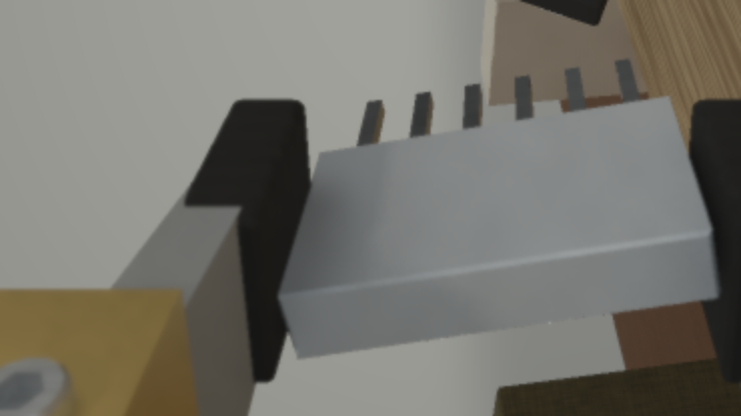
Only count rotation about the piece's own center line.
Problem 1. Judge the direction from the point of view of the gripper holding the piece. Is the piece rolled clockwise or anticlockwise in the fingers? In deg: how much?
Anticlockwise, 11°

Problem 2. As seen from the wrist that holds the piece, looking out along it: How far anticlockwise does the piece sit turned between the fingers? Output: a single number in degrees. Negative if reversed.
+11
